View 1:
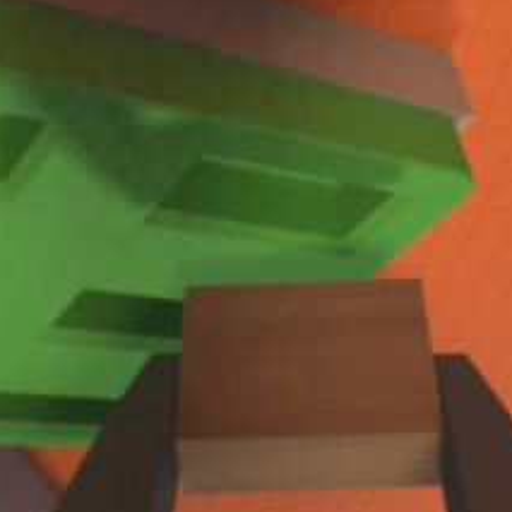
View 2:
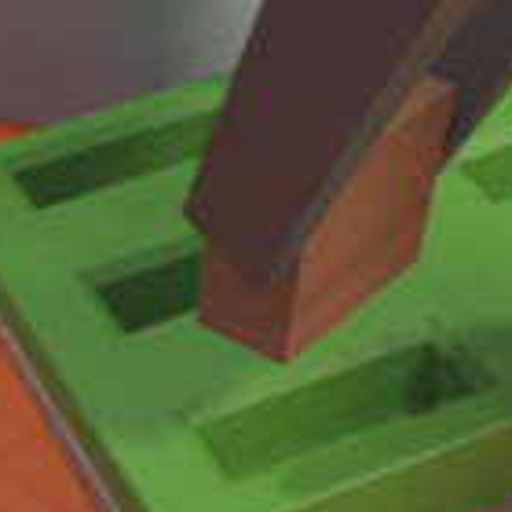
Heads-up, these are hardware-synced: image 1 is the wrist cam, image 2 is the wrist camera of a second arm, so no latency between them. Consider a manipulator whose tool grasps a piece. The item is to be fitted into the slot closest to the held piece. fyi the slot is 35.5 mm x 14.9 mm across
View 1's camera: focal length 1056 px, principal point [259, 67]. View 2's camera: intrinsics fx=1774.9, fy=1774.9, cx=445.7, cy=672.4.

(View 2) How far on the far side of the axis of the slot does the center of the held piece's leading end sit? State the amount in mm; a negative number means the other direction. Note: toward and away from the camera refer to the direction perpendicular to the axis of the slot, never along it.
0.7
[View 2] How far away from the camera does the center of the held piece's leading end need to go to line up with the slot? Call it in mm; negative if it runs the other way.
-0.7
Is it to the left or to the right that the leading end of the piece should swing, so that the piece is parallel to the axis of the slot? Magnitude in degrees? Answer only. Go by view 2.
16° right
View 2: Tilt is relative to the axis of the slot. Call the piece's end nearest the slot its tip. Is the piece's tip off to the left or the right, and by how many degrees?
The left, 16°
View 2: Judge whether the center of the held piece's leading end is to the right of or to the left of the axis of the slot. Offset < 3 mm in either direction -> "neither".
neither
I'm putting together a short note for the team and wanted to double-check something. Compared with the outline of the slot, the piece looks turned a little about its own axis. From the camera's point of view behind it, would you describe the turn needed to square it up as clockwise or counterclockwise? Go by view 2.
Clockwise
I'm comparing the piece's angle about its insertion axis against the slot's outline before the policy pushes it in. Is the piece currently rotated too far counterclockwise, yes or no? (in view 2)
Yes.
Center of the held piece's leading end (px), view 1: [303, 310]
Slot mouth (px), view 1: [282, 210]
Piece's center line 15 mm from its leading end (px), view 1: [307, 401]
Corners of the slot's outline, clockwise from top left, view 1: [207, 163], [400, 201], [345, 249], [157, 219]
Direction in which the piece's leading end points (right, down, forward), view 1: [0.00, -0.62, 0.78]
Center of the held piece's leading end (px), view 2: [311, 290]
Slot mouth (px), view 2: [334, 398]
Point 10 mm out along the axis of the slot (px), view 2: [324, 335]
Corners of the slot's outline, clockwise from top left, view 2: [187, 415], [428, 326], [480, 381], [231, 477]
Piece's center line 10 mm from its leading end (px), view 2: [323, 219]
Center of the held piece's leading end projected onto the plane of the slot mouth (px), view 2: [328, 396]
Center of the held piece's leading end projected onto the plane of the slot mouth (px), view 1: [281, 213]
